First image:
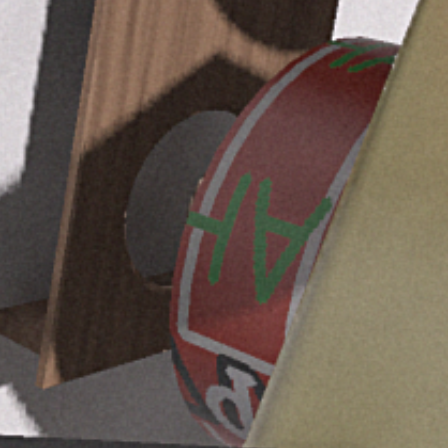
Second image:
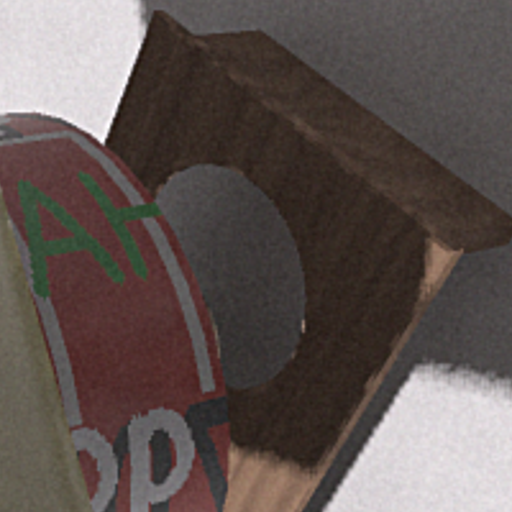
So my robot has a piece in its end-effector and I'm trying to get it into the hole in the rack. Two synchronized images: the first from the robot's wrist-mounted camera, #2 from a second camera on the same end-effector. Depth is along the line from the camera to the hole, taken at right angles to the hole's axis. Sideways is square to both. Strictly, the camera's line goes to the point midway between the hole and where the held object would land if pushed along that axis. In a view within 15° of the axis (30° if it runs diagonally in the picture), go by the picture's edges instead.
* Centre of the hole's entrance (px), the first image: (204, 200)
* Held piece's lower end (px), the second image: (163, 335)
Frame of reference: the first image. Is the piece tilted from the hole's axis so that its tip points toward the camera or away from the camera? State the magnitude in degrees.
Toward, 0.4°
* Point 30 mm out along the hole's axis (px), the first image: (357, 258)
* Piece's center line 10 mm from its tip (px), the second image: (97, 350)
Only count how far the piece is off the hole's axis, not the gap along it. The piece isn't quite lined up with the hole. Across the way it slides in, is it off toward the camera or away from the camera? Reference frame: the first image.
toward
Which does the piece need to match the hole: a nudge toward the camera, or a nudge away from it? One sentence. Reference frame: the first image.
It needs a nudge away from the camera.
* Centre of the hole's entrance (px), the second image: (208, 277)
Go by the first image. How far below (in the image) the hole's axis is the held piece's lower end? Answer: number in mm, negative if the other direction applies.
-0.3
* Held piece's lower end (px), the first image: (233, 210)
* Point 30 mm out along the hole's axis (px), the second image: (14, 316)
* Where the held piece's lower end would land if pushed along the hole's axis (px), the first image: (179, 189)
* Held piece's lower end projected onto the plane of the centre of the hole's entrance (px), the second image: (230, 320)
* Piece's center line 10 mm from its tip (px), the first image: (286, 227)
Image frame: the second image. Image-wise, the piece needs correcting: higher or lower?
Higher
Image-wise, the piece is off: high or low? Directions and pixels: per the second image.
Low
